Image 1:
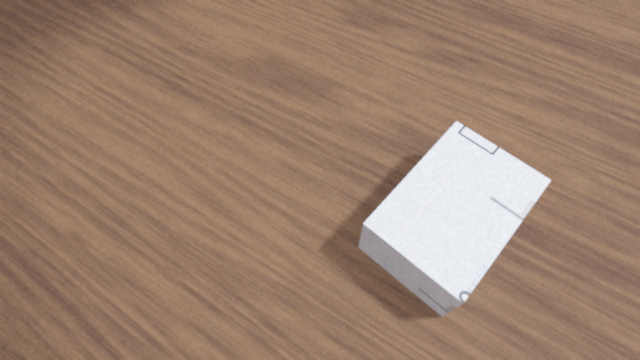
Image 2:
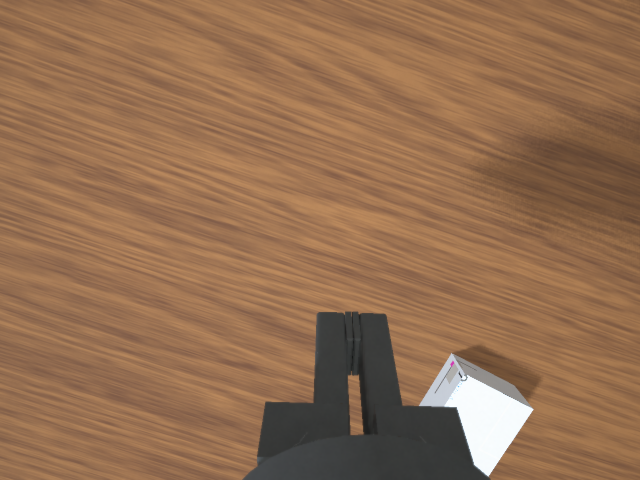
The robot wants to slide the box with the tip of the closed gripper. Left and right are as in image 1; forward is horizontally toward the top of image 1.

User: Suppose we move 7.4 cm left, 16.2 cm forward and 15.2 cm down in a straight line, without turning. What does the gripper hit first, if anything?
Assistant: The box
